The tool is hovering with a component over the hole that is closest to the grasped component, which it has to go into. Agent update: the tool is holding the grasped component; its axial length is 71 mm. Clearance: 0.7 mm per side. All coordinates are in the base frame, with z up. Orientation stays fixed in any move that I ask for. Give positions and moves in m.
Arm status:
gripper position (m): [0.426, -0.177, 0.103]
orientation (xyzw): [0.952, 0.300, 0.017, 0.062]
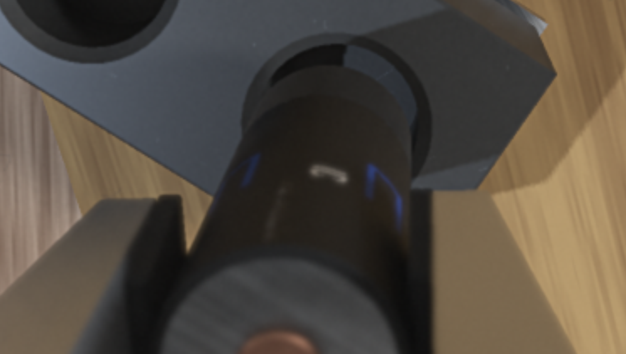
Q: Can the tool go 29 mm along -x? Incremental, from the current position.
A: [-0.029, 0.000, 0.000]
